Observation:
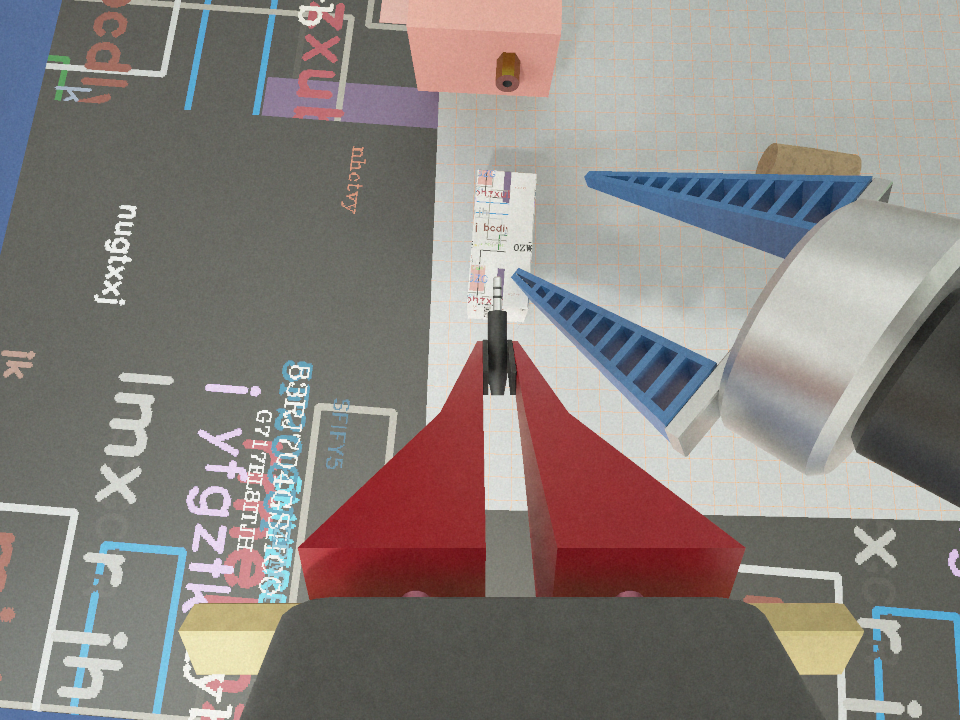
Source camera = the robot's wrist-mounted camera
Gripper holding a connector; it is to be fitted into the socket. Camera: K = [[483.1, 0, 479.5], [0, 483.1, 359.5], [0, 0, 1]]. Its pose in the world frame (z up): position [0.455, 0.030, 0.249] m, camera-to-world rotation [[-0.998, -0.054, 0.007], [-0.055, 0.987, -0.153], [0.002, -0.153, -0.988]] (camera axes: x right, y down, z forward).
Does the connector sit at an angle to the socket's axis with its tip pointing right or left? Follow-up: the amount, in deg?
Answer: 3.1° left
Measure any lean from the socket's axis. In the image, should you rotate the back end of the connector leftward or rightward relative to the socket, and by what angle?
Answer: Leftward, 3.1°
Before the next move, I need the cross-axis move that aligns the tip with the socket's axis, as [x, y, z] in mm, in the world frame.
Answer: [-0.1, 0.0, 0.0]
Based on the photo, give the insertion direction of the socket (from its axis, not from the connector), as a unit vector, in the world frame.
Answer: [0.00, -1.00, 0.00]
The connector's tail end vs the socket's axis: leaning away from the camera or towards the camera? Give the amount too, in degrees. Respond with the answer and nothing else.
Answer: 3.8° away
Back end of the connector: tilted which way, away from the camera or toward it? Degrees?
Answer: Away from the camera, 3.8°
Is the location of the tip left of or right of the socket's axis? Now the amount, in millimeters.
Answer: 0.1 mm left
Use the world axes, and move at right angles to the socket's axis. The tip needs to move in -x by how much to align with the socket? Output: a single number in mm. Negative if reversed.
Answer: 0.1
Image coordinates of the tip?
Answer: [497, 277]
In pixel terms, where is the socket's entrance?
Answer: [507, 83]
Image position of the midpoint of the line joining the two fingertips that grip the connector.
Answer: [497, 350]
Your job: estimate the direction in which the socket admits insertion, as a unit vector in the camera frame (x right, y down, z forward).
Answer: [0.05, -0.99, 0.15]
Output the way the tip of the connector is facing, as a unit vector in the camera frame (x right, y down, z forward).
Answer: [0.00, -1.00, 0.09]
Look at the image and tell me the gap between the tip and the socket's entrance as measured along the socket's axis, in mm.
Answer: 84.8
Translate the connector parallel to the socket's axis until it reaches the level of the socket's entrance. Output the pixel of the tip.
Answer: [507, 83]
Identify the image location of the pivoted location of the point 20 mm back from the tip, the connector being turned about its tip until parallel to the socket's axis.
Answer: [494, 326]
